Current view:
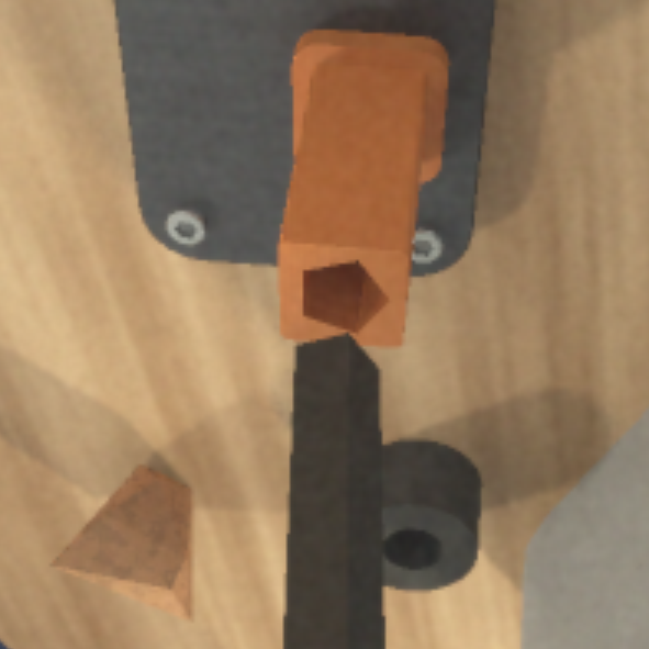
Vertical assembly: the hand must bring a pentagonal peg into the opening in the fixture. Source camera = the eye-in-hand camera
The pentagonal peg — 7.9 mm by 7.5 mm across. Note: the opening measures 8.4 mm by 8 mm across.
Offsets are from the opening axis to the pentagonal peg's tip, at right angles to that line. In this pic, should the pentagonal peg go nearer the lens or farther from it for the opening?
Nearer
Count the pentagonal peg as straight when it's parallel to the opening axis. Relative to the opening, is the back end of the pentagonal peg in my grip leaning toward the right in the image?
Yes
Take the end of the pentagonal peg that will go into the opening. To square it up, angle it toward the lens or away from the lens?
Toward the lens
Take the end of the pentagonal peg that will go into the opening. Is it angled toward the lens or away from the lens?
Away from the lens
